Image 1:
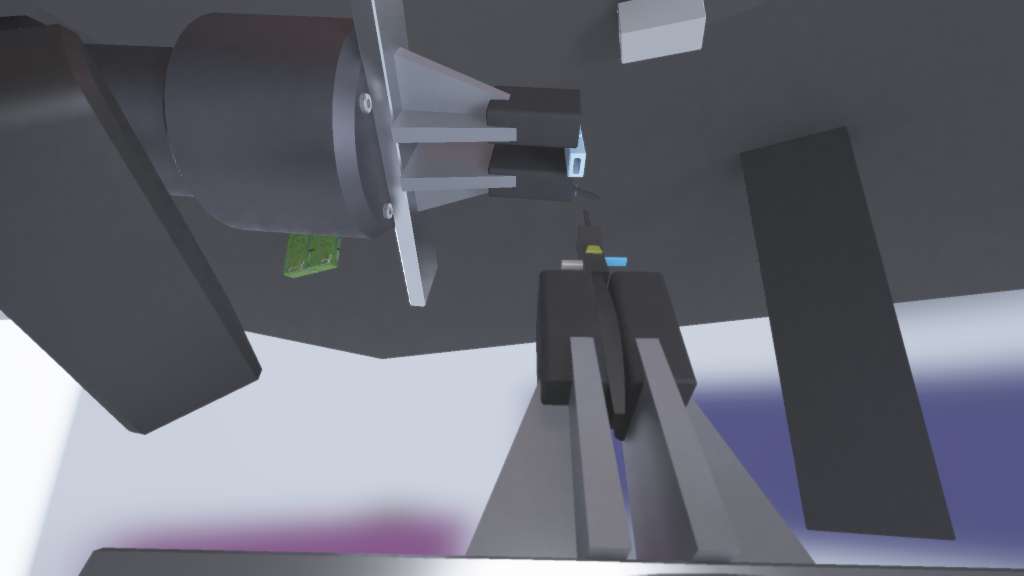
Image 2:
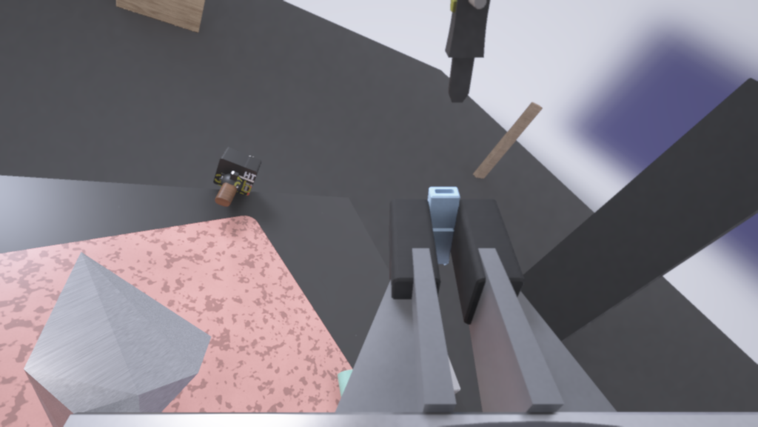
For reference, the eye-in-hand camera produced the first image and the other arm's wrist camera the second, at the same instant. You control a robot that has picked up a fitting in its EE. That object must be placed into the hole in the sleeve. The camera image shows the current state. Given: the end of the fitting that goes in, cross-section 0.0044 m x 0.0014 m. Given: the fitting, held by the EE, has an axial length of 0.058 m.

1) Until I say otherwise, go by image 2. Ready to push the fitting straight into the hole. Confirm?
Yes. It's lined up and straight, so guide it straight in.
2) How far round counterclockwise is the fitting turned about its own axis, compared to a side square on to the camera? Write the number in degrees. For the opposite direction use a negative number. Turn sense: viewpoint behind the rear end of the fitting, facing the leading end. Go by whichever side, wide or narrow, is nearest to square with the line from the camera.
12.7
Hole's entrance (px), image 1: (576, 166)
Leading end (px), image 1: (584, 213)
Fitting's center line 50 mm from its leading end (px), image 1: (610, 379)
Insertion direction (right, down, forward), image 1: [0.02, -0.69, 0.73]
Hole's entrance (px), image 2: (444, 191)
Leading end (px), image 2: (457, 102)
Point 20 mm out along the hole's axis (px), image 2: (454, 118)
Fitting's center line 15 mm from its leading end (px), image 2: (467, 25)
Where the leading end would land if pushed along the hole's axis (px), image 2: (444, 191)
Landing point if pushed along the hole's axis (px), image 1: (576, 166)
